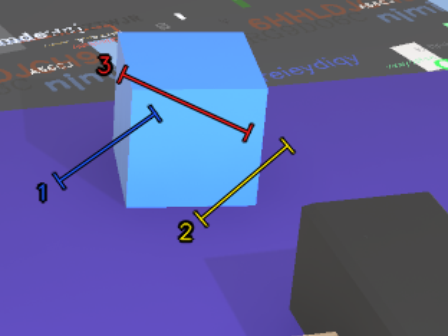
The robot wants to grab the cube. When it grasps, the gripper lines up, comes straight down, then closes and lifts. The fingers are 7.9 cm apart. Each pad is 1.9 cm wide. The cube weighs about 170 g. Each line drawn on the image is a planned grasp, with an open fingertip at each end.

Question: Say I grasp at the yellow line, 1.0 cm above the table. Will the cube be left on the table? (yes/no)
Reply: yes
